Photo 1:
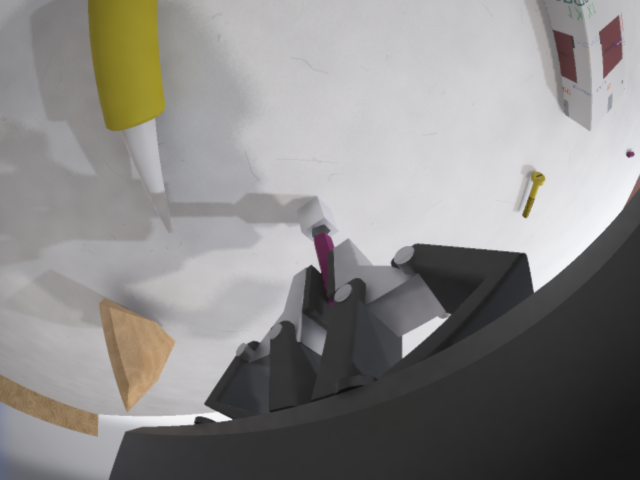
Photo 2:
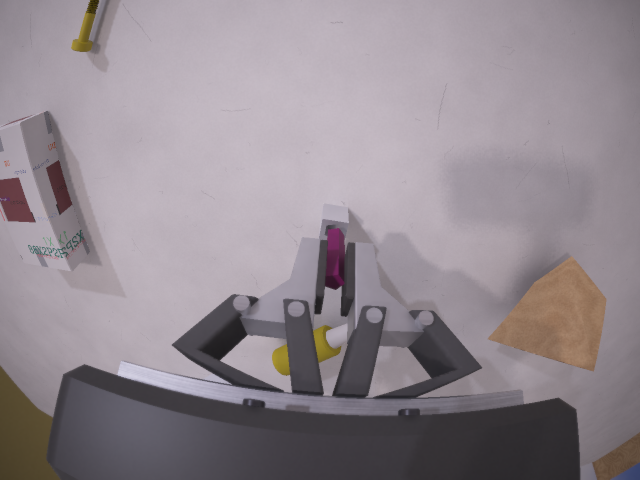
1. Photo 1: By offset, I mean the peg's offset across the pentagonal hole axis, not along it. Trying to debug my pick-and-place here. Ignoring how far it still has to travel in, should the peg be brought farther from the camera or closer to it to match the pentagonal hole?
Closer
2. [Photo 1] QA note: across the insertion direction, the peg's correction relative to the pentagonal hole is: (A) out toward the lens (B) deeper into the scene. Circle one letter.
A
